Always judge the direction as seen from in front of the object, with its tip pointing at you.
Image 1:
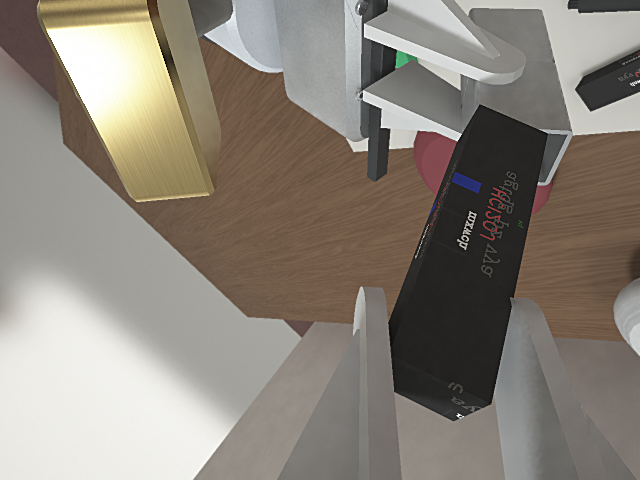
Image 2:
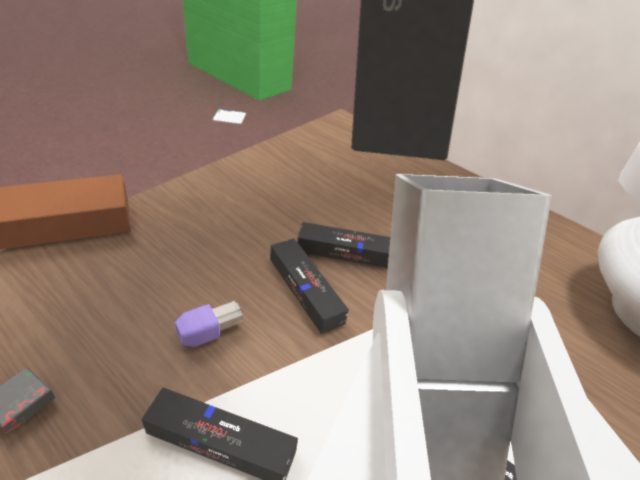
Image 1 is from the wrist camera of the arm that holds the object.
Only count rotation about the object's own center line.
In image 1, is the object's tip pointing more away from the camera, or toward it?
away
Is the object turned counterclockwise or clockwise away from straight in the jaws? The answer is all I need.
counterclockwise
